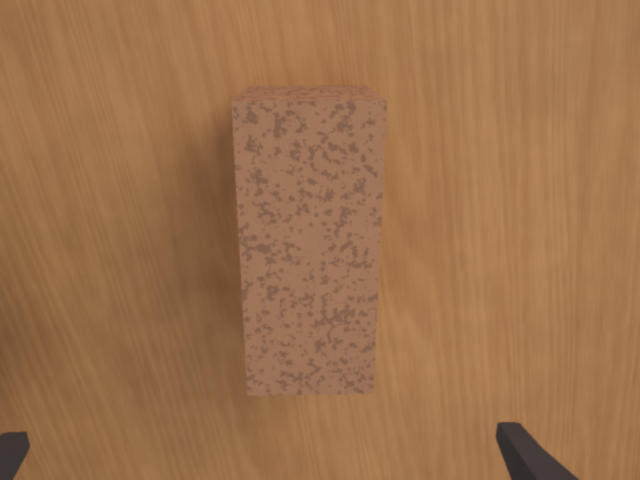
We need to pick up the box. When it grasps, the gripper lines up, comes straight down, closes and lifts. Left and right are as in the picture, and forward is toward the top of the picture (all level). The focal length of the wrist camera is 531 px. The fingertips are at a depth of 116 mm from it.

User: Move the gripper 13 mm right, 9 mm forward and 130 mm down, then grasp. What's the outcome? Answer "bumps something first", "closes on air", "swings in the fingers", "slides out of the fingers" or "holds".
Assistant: holds

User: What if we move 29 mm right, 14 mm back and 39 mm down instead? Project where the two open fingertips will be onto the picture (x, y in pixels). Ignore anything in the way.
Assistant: (201, 382) and (543, 376)

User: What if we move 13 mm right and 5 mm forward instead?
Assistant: (86, 419) and (559, 410)

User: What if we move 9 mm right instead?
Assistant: (72, 437) and (539, 428)
